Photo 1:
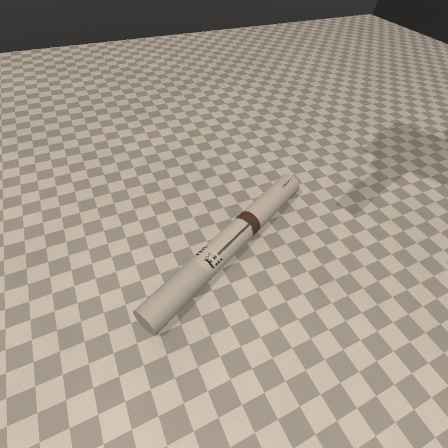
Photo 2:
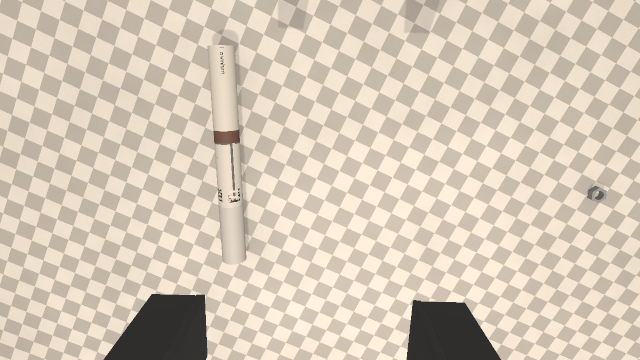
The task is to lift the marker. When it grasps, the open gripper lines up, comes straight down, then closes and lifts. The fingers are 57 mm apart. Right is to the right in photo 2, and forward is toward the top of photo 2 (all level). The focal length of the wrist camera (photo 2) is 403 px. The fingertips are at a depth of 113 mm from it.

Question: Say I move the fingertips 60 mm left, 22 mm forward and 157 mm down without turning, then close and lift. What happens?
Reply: It's held firmly, and lifts cleanly.

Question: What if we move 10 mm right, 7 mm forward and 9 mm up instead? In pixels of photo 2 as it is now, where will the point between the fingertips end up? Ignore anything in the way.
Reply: (346, 324)

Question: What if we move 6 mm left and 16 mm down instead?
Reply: (291, 297)
